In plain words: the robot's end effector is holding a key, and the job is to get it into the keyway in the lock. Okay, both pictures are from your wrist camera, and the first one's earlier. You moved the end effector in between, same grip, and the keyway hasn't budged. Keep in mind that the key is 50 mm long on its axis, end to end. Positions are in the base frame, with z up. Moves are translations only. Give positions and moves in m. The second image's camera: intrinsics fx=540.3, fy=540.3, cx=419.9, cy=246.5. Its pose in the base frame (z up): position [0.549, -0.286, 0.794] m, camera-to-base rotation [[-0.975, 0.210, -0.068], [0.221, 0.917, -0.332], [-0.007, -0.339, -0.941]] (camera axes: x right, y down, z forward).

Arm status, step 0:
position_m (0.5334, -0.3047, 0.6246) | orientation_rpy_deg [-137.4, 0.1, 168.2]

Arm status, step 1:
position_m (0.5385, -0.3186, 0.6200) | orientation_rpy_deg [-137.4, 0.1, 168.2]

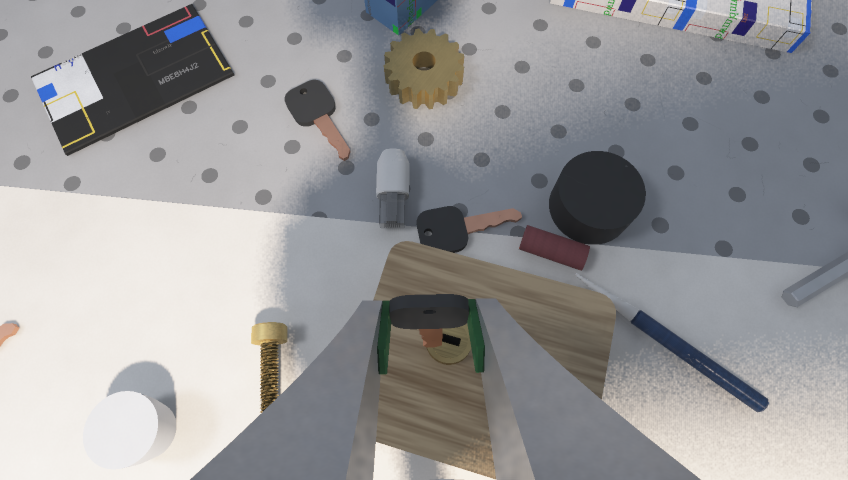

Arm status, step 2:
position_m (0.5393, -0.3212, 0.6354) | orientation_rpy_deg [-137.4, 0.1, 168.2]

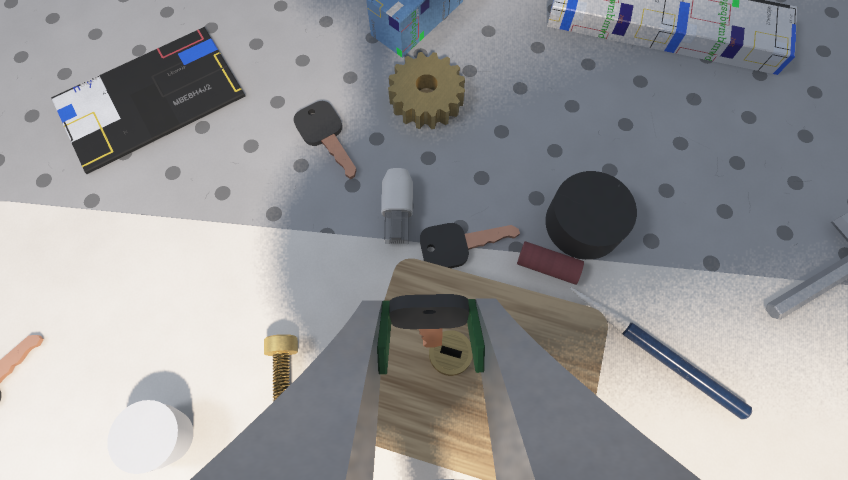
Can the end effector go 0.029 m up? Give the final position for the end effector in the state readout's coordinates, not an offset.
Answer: (0.5393, -0.3212, 0.6644)
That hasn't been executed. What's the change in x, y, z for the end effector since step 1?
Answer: (0.0008, -0.0026, 0.0154)
